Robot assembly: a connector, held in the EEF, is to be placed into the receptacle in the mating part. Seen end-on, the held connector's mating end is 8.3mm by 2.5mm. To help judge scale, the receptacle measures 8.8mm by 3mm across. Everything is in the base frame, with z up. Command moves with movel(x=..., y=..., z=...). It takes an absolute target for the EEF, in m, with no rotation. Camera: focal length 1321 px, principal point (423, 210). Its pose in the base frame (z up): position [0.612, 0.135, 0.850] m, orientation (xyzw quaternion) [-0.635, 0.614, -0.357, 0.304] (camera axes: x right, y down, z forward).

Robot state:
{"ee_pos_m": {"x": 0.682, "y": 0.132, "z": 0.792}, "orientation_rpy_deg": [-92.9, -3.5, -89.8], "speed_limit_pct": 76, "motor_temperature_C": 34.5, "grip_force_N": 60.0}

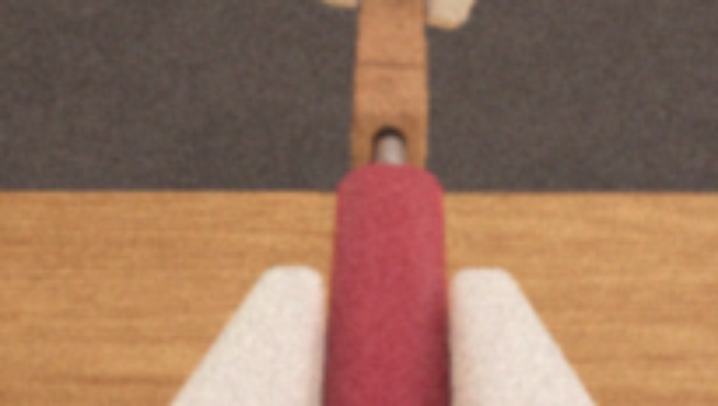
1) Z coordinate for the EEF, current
0.792 m
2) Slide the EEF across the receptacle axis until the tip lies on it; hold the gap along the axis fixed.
movel(x=0.682, y=0.132, z=0.792)
